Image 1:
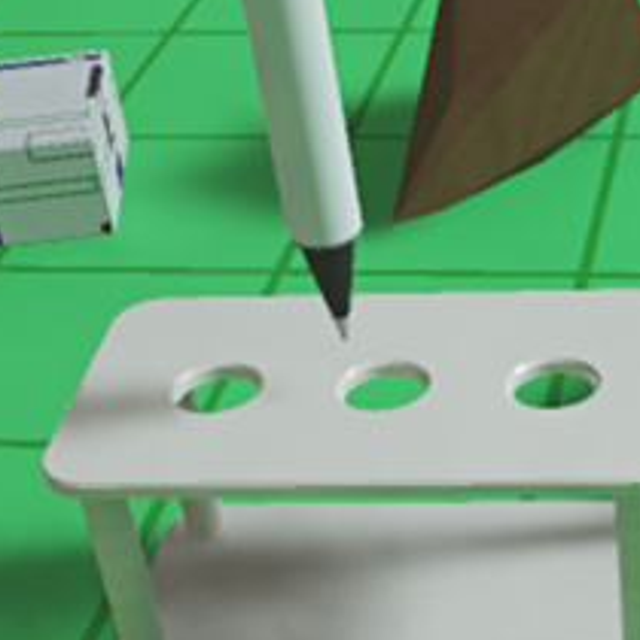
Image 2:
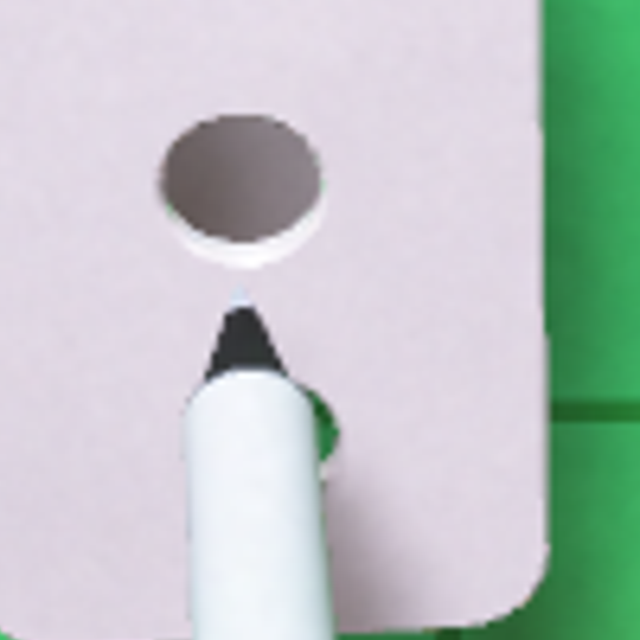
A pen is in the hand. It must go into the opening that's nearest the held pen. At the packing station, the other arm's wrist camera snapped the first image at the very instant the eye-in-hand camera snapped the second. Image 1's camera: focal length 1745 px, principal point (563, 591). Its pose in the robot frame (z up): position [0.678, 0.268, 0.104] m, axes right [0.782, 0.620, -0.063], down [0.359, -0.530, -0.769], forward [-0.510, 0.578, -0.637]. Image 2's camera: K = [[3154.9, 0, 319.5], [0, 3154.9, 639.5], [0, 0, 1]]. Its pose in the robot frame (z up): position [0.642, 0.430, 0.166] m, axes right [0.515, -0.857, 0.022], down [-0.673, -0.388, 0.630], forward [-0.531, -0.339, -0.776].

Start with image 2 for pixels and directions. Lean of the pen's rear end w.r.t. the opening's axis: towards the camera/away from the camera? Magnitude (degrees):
0.5° away

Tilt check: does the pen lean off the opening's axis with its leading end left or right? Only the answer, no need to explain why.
Left

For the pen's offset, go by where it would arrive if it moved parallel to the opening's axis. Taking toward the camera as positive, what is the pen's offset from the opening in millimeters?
-3.5 mm

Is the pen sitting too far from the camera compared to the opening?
Yes
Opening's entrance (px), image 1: (383, 385)
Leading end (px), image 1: (345, 339)
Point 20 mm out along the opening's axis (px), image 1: (358, 222)
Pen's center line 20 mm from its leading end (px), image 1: (314, 174)
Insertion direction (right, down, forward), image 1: [0.06, 0.77, 0.64]
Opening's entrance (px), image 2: (241, 191)
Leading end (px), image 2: (240, 291)
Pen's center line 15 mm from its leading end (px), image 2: (250, 438)
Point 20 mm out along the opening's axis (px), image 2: (242, 378)
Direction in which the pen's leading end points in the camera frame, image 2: [-0.06, -0.64, 0.77]
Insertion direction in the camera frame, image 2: [-0.02, -0.63, 0.78]
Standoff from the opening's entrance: 5.7 mm
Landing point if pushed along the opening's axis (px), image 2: (239, 240)
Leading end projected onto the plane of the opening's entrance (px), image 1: (353, 383)

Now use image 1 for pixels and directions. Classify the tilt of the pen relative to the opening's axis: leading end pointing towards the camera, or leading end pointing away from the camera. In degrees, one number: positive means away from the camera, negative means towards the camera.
1.7

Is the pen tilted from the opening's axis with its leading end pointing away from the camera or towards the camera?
Away
